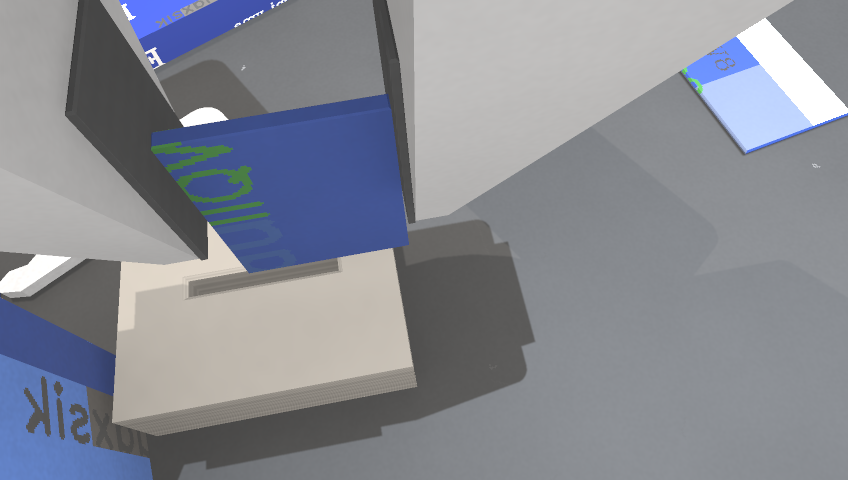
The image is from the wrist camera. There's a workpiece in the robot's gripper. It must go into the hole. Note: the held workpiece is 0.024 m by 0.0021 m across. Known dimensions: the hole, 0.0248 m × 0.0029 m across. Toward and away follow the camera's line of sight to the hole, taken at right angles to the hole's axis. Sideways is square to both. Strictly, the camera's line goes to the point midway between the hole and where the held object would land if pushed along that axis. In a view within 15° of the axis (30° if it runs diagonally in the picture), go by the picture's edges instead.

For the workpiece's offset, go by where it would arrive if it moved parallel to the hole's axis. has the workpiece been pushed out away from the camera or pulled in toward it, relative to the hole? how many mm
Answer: pulled in toward the camera, 7 mm

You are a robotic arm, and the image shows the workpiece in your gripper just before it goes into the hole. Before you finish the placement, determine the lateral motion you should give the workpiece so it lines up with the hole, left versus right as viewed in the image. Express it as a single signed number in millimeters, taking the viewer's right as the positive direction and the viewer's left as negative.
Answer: -10 mm
